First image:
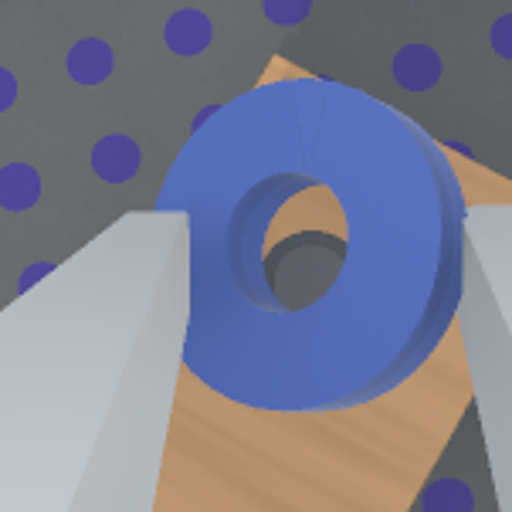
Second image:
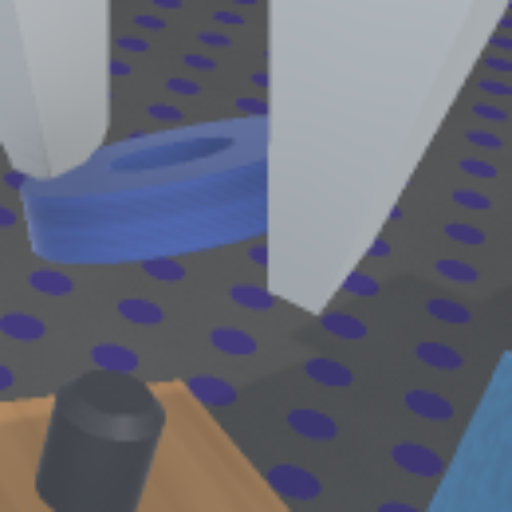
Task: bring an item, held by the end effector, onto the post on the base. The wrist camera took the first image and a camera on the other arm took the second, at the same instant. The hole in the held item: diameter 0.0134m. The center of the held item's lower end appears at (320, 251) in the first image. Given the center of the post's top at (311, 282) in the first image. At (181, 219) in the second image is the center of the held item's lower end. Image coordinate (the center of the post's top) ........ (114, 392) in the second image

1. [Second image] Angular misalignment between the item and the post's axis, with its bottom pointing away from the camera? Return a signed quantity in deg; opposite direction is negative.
-14
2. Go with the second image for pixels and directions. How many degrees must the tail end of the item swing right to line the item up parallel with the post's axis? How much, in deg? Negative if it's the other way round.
25
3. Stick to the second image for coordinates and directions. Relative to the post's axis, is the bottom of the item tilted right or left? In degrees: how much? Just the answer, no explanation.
right, 25 degrees
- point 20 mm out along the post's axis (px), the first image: (308, 267)
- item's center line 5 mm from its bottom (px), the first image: (295, 244)
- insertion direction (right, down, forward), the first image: [0.04, 0.34, 0.94]
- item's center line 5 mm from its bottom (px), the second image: (173, 173)
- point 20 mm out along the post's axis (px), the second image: (157, 244)
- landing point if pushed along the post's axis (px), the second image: (129, 393)
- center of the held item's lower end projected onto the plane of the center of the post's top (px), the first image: (322, 271)
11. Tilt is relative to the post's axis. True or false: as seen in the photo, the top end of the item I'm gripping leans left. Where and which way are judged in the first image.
True
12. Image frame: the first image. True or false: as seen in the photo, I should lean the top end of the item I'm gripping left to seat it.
False
